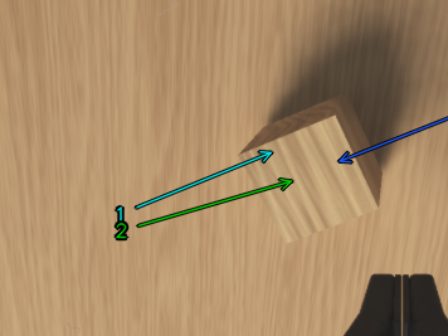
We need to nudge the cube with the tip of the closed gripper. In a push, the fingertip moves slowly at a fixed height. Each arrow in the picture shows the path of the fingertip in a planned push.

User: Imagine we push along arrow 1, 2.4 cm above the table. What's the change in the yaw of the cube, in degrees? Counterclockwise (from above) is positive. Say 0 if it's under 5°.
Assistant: -27
